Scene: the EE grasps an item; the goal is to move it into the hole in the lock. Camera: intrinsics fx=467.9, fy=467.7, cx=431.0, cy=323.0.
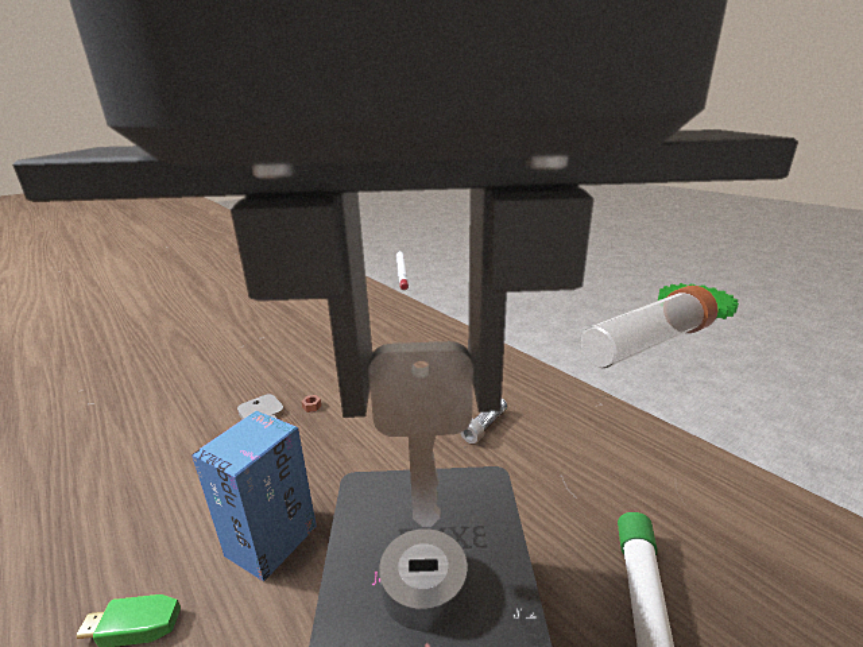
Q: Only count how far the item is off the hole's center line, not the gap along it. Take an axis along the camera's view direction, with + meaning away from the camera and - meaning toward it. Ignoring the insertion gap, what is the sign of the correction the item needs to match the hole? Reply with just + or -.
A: -

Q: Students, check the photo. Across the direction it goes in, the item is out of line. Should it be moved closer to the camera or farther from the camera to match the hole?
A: Closer

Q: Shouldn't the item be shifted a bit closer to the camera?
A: Yes

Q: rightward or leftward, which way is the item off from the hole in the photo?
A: rightward

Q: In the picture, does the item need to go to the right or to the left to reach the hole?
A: It needs to go to the left.
